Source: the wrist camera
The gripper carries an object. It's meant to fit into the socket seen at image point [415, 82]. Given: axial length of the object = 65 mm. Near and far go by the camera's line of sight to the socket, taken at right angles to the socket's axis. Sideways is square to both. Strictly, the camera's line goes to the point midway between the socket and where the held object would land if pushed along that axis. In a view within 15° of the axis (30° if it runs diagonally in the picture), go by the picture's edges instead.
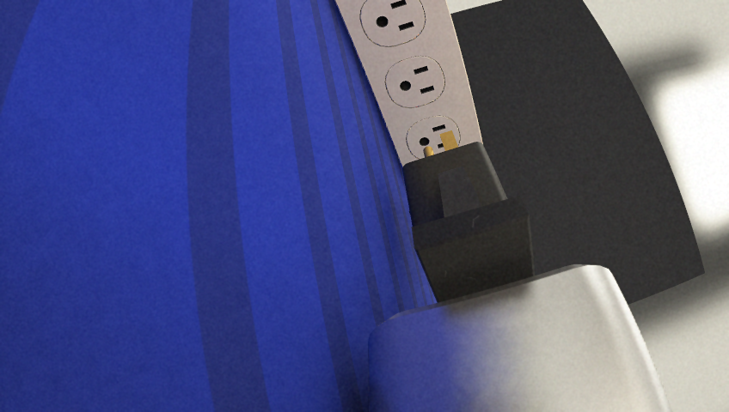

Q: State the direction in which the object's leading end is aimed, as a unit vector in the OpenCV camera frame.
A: [-0.04, -0.69, 0.72]
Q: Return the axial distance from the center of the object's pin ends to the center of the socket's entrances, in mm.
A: 42 mm
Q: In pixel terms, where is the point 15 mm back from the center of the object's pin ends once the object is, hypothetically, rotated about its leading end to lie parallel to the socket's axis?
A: x=444, y=163
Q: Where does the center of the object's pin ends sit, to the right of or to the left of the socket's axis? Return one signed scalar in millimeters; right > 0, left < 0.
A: 2
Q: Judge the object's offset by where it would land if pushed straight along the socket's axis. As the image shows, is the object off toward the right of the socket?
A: Yes
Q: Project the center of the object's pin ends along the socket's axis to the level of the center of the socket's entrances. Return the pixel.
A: x=426, y=107
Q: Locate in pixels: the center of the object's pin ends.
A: x=439, y=146
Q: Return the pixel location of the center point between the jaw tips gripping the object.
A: x=458, y=197
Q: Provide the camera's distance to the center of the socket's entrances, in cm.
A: 22.4 cm
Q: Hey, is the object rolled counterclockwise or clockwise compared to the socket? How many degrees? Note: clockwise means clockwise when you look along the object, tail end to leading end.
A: Counterclockwise, 1°
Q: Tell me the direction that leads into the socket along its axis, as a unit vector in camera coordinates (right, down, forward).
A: [-0.02, -0.66, 0.75]
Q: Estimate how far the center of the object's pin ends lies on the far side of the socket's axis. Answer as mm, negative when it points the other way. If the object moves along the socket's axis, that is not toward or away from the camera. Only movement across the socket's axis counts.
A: 17
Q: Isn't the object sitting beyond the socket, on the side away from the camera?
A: Yes
